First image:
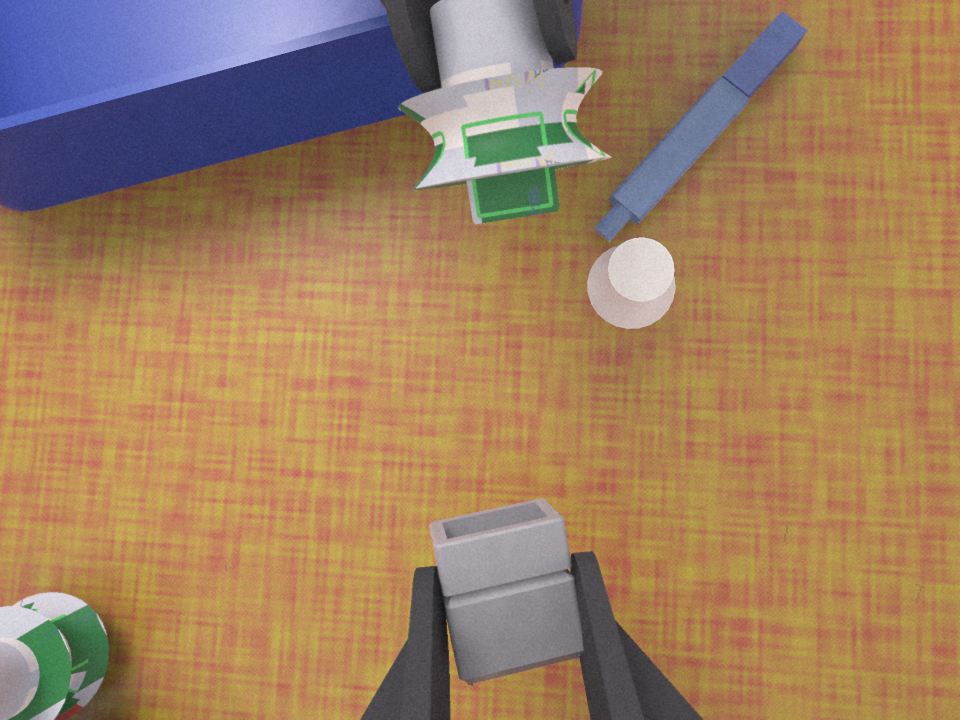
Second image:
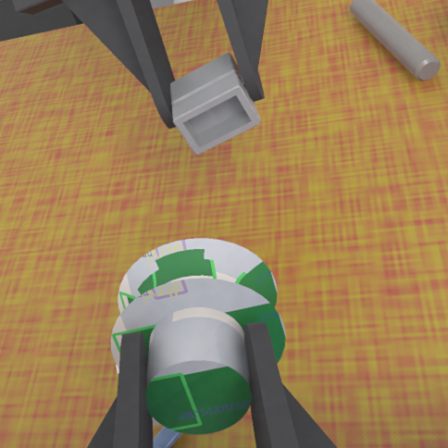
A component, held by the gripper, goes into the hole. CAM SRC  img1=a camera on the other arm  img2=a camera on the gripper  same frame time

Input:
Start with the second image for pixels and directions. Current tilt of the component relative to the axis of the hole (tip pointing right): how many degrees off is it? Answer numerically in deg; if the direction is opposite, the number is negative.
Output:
3
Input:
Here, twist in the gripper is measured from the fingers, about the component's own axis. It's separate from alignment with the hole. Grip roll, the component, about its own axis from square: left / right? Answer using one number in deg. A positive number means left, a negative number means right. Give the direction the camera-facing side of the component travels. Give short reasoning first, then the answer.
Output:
Across its tip, its midline runs from (166, 285) to (226, 272)
Square in the fingers, that would run from (165, 280) to (227, 277)
So it's rolled about 12° left
Answer: 12
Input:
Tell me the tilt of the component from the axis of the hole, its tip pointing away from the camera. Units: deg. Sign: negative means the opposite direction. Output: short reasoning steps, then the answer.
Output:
If it were straight, the component would be seen about 44° from end-on
It's seen about 36° from end-on
Its rear end leans 44 - 36 = 8° towards the camera, so its tip points away from the camera
Answer: 8
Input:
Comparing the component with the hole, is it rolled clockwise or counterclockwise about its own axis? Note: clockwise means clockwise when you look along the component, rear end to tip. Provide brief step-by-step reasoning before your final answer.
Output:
Across its tip, its midline runs from (166, 285) to (226, 272)
Matched to the hole, that would run from (169, 291) to (224, 266)
So it's rolled about 13° clockwise
Answer: Clockwise
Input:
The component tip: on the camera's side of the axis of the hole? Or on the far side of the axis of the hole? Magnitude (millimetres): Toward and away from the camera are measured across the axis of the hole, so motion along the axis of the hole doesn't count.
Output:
Far side, 9.6 mm
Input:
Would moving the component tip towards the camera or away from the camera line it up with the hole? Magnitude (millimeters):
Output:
Towards, 9.6 mm
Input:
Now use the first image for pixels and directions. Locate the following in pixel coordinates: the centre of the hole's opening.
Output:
(493, 519)
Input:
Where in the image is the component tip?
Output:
(516, 217)
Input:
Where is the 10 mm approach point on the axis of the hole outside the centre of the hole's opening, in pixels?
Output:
(482, 461)
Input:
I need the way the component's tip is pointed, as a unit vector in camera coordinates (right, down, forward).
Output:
[0.15, 0.96, 0.22]
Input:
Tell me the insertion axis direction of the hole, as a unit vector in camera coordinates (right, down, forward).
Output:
[0.18, 0.98, 0.06]
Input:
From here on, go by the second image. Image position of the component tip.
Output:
(196, 278)
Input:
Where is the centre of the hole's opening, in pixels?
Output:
(217, 122)
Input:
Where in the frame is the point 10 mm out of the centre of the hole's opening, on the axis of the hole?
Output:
(221, 141)
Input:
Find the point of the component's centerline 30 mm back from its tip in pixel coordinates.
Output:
(197, 379)
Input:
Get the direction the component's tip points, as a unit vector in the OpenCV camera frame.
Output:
[0.04, -0.42, 0.91]
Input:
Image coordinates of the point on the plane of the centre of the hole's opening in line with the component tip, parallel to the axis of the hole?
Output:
(182, 156)
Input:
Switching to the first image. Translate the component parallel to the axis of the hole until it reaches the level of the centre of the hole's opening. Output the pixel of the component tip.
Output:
(565, 495)
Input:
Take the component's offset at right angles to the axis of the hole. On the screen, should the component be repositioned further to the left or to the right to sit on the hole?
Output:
It should be repositioned further to the left.
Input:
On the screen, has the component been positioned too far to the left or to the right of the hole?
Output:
It has been positioned too far to the right.
